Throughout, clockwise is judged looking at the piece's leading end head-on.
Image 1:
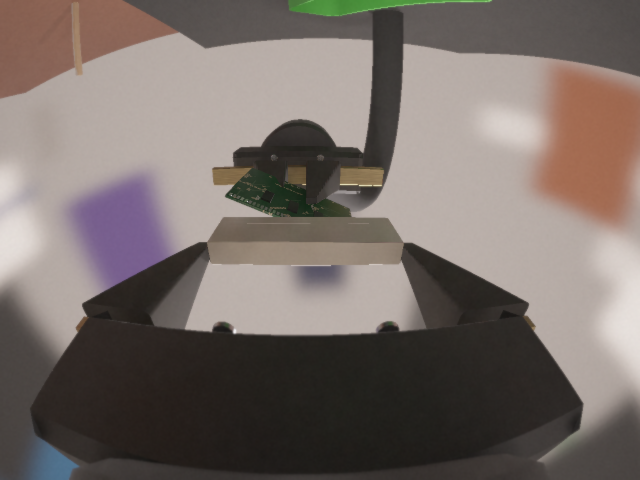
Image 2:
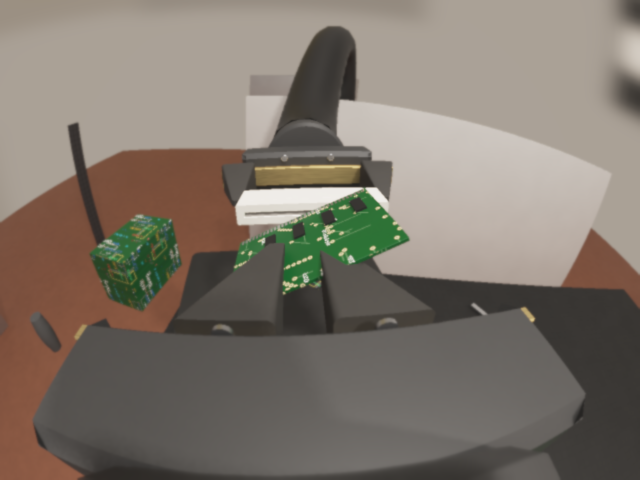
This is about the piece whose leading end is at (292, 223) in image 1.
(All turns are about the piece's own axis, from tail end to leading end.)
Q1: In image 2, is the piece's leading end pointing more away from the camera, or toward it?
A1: away
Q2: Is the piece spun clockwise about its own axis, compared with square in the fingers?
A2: yes
